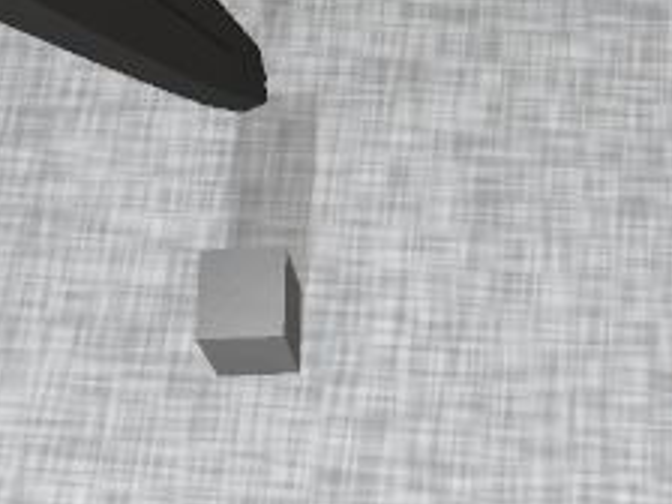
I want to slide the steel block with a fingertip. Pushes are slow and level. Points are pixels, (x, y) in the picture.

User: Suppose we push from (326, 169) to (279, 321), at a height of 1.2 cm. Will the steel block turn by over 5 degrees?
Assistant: Yes.
